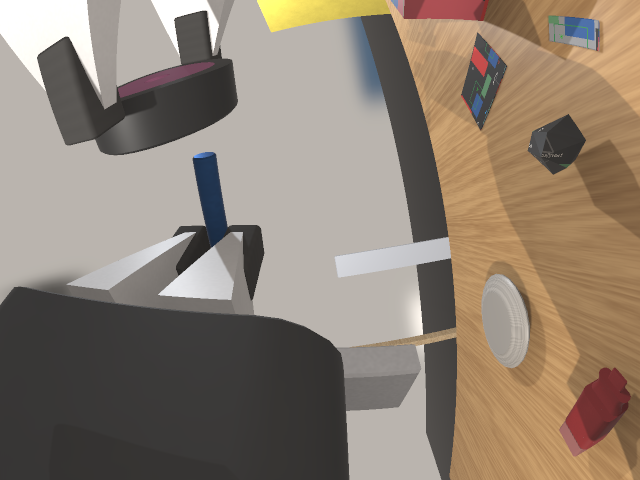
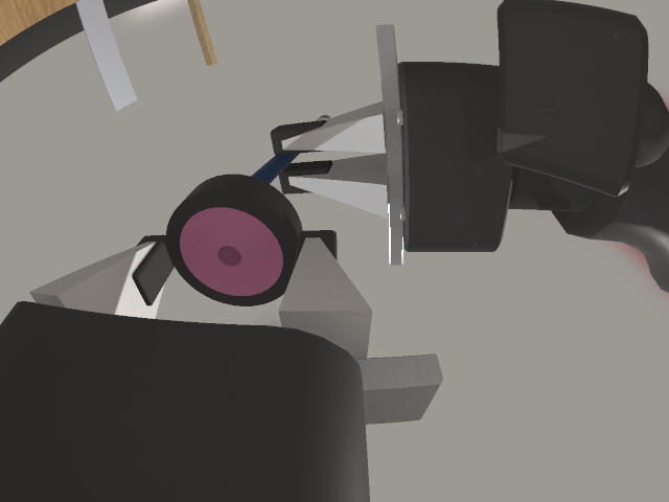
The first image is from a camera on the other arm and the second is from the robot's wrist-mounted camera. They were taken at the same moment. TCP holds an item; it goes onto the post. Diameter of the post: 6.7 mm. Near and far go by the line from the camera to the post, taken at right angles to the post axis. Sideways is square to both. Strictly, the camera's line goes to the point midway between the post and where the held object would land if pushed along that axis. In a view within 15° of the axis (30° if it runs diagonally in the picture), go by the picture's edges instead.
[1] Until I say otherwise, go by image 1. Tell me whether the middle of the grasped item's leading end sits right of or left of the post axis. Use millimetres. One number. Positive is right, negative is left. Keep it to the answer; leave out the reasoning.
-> -9
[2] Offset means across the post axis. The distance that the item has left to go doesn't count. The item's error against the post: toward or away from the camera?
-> Away
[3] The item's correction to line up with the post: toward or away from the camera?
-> Toward
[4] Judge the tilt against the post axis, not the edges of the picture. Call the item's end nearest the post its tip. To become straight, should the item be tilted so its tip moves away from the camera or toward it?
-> It should be tilted so its tip moves toward the camera.
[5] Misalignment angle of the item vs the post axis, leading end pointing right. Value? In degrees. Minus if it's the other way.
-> 6.1
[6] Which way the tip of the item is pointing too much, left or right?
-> It points too much to the right.
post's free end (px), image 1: (204, 154)
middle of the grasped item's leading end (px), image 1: (167, 119)
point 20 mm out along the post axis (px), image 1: (195, 82)
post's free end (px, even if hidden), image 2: (254, 186)
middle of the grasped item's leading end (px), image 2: (240, 233)
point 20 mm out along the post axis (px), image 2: (225, 214)
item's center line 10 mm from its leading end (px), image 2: (231, 250)
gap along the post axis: 11 mm
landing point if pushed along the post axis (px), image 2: (253, 217)
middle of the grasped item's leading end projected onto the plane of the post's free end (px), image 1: (172, 154)
